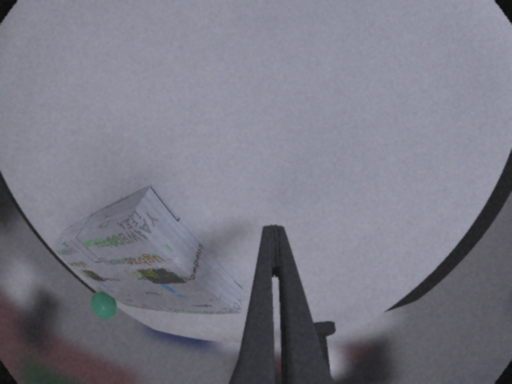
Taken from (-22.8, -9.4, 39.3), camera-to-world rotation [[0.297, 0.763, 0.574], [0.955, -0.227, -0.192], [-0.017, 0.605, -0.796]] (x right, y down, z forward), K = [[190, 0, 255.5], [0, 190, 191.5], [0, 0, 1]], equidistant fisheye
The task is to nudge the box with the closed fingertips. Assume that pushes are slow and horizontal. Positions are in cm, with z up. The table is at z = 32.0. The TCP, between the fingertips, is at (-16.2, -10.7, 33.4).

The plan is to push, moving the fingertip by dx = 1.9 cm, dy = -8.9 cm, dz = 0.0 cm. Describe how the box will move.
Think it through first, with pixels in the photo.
The push goes from (272, 231) to (155, 266).
In the photo, it goes mostly left.
The center of mass is at (130, 272).
The push's line passes through the center of mass.
Pushing left, through the center of mass, slides it with almost no turn.
Answer: It slides along with almost no turn.
